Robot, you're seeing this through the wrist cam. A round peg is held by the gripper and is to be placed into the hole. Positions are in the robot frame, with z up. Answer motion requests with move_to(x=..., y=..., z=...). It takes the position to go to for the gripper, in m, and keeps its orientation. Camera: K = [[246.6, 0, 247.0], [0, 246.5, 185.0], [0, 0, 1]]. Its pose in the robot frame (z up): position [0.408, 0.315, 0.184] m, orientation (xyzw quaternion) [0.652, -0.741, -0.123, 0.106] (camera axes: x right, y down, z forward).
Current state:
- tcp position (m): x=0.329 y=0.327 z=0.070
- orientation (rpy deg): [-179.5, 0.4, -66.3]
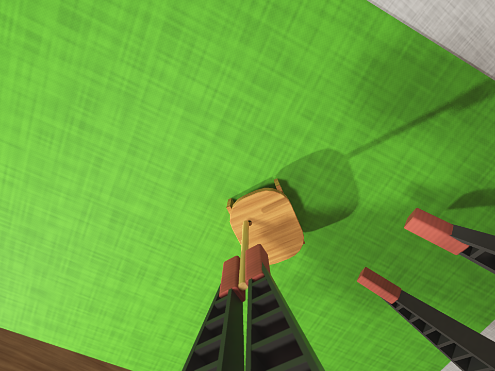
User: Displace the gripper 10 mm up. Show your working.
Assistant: Now at x=0.329 y=0.327 z=0.070
Move by x=0.000 y=0.000 z=0.010
x: 0.329 + 0.000 = 0.329
y: 0.327 + 0.000 = 0.327
z: 0.070 + 0.010 = 0.080
So: move_to(x=0.329, y=0.327, z=0.080)

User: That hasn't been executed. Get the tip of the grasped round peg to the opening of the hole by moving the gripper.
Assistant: move_to(x=0.325, y=0.325, z=0.064)
